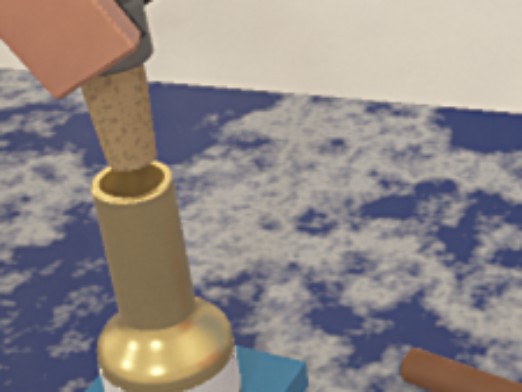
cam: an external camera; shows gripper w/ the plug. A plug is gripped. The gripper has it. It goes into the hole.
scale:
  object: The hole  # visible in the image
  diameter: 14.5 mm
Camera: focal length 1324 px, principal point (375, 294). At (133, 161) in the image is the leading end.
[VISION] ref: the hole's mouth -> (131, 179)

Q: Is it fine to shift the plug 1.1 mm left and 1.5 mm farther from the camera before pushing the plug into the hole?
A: Not yet. Tilt the plug's tail end 2 deg right and 9 deg closer to the camera, pivoting on its leading end. Then make that move, and push it straight in.
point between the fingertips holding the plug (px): (116, 38)
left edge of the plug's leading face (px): (109, 166)
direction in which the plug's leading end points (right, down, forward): [0.14, 0.87, 0.47]
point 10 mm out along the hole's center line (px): (123, 140)
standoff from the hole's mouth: 5.4 mm
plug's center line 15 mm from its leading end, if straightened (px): (120, 99)
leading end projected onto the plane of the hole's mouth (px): (137, 182)
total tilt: 9 deg
